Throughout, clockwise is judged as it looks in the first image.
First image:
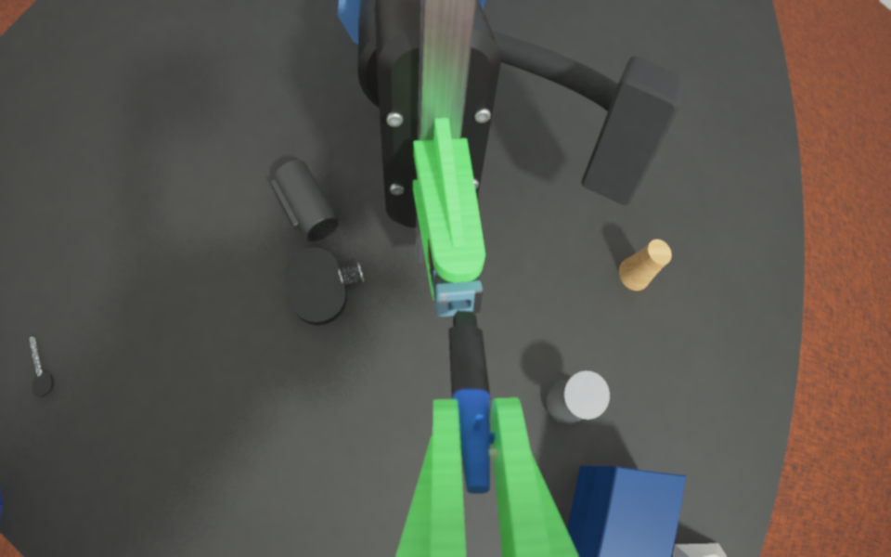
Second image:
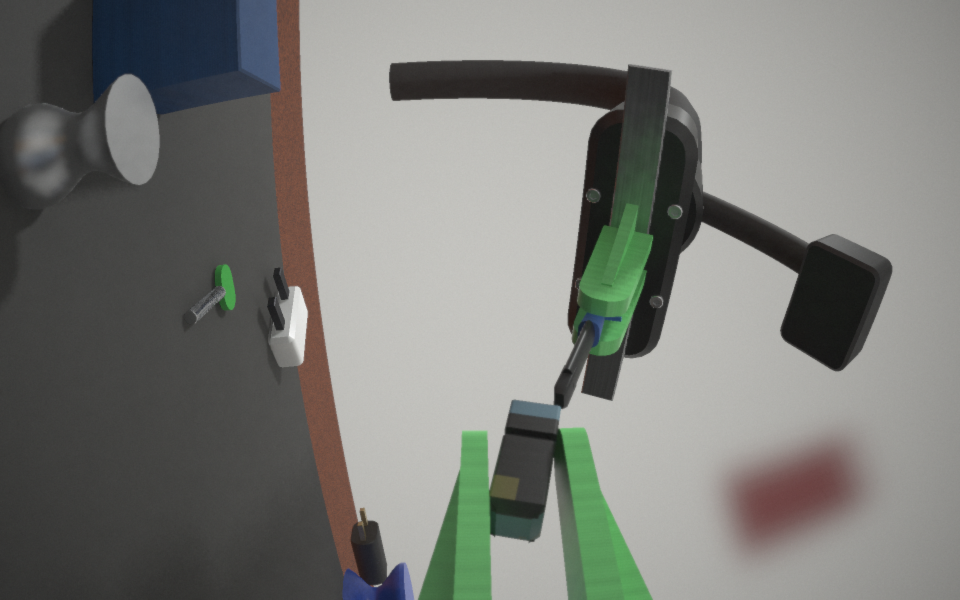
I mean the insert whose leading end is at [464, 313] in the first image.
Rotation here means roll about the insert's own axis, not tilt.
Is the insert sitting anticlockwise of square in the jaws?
no
